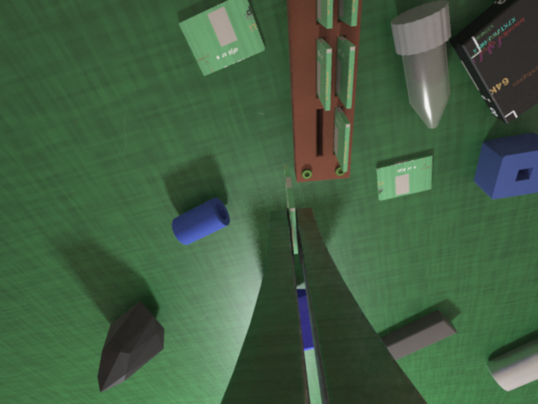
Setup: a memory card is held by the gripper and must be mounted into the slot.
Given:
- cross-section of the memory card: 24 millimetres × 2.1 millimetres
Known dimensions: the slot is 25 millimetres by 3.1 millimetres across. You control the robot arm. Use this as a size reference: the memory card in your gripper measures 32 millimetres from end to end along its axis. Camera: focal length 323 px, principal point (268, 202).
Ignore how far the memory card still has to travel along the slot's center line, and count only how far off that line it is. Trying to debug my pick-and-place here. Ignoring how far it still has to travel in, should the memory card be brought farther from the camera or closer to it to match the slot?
Closer

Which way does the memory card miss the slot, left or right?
left
